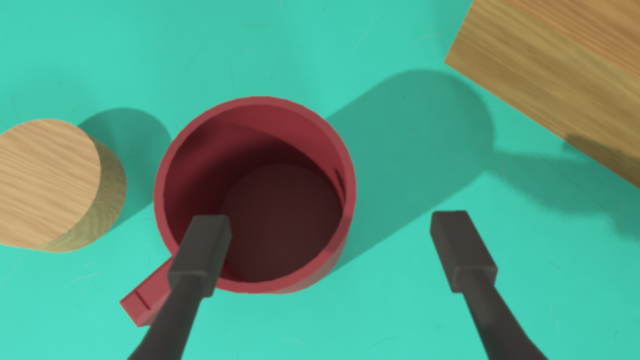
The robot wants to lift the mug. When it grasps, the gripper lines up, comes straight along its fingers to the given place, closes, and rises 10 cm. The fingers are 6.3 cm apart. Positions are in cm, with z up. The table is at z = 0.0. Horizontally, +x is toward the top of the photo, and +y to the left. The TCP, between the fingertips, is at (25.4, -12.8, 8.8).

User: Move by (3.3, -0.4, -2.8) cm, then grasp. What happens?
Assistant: It's held firmly, and lifts cleanly.

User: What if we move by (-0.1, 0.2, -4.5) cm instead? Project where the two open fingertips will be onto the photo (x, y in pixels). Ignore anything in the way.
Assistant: (250, 247) and (400, 244)

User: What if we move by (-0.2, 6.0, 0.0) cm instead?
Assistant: (44, 235) and (240, 231)
